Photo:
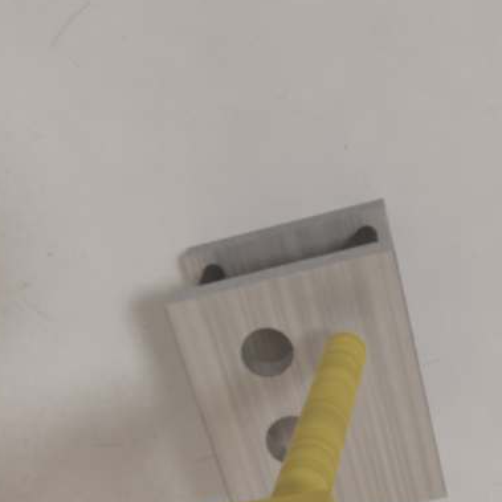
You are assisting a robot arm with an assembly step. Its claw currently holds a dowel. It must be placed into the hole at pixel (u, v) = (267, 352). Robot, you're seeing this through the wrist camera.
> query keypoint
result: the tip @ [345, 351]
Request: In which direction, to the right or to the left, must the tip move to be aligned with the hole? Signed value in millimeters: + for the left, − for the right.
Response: 15

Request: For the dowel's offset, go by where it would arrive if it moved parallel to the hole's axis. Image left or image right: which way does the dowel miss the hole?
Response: Image right

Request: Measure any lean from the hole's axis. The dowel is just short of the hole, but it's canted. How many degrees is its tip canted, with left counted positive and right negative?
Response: -8°

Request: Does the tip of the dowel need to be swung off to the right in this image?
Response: No.

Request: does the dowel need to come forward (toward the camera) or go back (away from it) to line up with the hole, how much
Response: back, 6 mm

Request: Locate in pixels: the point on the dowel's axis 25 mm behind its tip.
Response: [328, 406]

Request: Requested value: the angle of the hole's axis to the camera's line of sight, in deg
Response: 22°

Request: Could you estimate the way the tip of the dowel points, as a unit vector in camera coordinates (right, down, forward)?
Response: [0.15, -0.49, 0.86]

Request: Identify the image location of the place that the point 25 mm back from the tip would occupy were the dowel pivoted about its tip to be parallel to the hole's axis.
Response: [348, 407]
